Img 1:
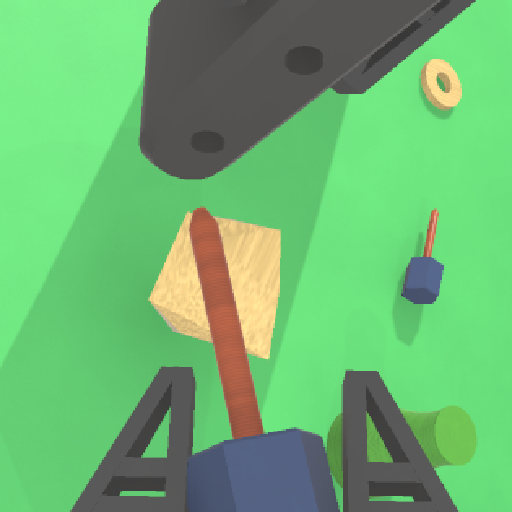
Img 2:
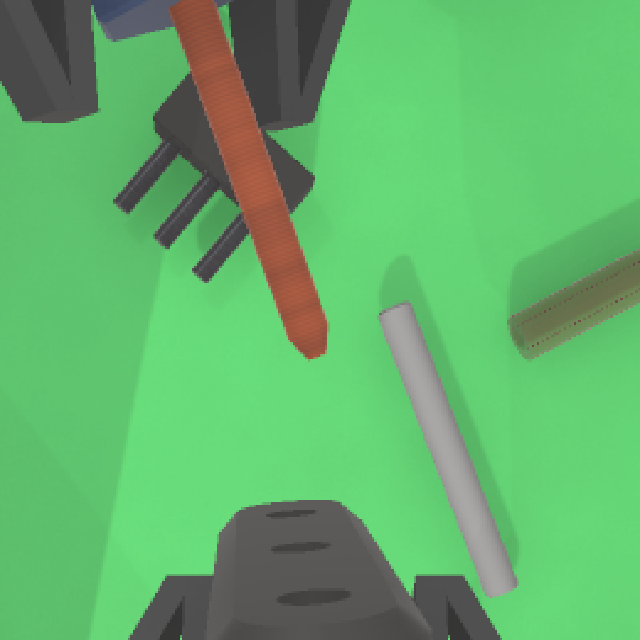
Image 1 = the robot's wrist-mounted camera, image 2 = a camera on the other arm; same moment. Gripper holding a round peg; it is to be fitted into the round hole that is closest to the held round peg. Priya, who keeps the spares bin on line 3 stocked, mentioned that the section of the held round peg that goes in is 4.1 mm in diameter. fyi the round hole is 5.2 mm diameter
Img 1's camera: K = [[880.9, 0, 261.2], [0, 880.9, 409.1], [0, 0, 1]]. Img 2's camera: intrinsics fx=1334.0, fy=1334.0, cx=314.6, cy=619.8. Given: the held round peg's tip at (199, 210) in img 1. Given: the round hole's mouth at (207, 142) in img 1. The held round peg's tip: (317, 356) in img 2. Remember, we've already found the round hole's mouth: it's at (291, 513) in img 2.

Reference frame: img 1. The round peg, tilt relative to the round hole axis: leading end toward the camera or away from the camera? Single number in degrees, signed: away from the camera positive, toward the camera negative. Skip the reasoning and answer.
-7
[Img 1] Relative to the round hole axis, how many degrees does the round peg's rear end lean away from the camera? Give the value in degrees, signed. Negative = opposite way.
+7
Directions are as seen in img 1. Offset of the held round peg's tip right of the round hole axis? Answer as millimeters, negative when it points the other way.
-1
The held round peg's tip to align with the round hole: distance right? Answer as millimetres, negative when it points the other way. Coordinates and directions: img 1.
+1
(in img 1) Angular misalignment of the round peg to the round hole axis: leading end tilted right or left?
left
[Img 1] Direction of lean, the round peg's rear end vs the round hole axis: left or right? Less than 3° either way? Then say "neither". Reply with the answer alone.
right
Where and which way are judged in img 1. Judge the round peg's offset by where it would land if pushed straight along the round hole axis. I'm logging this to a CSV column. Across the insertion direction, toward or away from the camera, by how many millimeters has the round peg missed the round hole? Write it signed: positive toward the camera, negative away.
6
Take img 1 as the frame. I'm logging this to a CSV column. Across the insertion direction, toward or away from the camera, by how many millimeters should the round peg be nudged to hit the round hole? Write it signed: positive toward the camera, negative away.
-6
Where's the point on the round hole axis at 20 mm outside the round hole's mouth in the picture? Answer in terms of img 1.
(201, 263)
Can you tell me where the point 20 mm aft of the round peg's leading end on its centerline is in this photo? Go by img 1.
(230, 351)
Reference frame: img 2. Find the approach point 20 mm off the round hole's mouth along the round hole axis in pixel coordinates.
(274, 308)
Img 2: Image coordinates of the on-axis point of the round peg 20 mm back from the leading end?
(241, 145)
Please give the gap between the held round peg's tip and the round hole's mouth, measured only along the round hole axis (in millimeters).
15
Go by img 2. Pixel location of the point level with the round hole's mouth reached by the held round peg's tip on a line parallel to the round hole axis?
(329, 516)
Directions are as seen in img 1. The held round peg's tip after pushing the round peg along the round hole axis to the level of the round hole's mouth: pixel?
(204, 116)
